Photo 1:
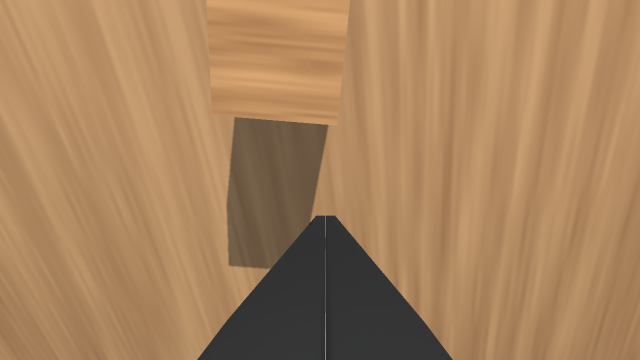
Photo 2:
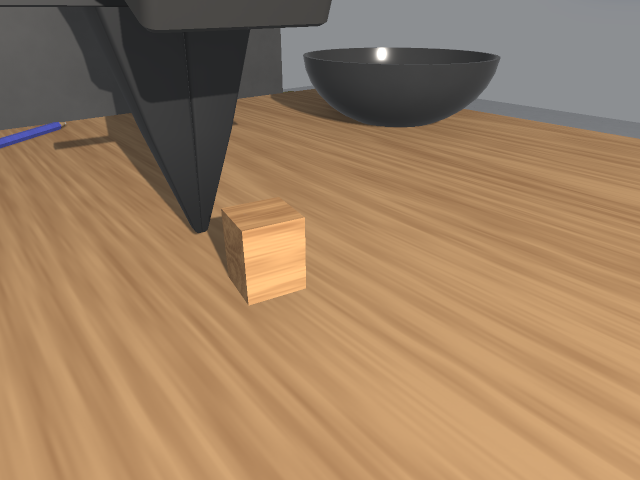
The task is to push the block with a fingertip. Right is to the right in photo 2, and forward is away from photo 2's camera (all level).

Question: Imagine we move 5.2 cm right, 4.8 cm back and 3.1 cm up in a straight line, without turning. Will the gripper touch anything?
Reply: Yes.
